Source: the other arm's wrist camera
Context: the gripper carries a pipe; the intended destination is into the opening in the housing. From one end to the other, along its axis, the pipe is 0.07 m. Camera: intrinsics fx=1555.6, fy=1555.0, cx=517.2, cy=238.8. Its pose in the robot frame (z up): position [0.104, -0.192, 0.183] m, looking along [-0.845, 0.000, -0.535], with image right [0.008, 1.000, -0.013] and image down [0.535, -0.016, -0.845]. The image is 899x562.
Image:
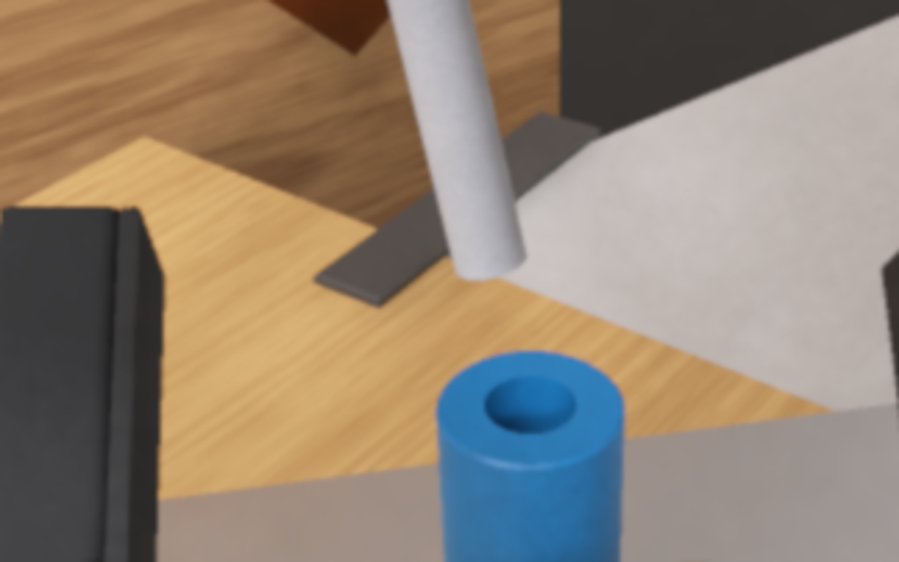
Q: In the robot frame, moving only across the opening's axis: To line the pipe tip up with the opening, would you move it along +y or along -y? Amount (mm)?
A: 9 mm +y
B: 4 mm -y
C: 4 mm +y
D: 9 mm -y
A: C
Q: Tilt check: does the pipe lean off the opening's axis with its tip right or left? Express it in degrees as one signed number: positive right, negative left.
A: 11
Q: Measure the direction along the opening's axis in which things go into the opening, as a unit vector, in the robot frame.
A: [0.00, 0.00, -1.00]
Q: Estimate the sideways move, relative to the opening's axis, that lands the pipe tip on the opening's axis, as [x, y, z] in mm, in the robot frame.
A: [11.4, 3.8, 0.0]
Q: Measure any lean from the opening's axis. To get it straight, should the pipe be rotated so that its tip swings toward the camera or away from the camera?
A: Away from the camera
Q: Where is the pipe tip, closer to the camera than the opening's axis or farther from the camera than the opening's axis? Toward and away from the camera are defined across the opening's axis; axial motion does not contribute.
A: Farther
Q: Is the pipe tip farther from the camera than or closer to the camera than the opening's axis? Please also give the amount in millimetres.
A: Farther, 11 mm
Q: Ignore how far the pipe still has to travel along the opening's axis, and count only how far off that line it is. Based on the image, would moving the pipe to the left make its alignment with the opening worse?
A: Yes
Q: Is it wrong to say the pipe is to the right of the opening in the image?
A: Yes
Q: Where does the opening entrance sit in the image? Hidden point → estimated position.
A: (530, 404)
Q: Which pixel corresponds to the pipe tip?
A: (491, 262)
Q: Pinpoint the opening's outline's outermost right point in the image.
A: (576, 403)
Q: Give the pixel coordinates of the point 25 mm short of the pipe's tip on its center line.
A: (437, 36)
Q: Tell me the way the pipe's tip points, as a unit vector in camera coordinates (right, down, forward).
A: [0.21, 0.90, 0.39]
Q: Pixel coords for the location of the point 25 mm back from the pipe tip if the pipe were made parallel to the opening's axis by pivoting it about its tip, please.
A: (485, 45)
